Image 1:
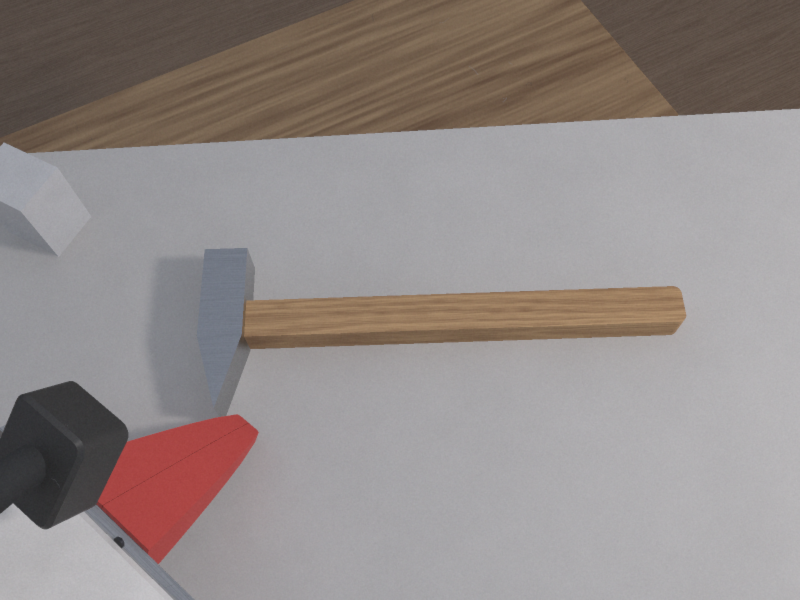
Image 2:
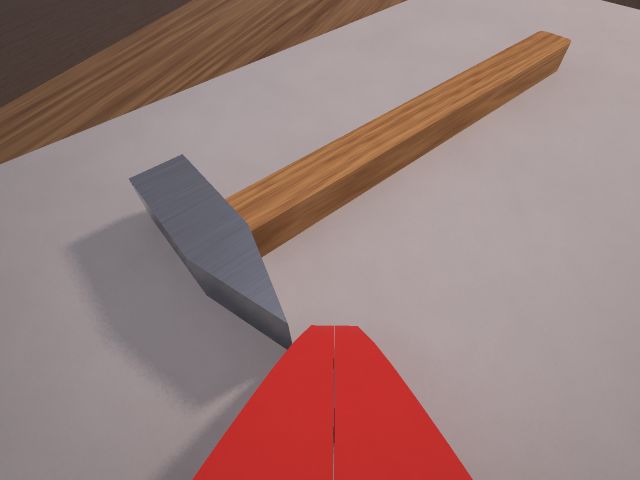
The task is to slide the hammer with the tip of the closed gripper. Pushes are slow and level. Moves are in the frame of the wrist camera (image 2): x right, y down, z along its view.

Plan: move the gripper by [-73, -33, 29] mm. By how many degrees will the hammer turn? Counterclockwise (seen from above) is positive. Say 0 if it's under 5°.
-55

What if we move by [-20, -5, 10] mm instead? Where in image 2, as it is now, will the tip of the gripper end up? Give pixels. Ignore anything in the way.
[276, 311]

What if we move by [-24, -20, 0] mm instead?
[260, 271]
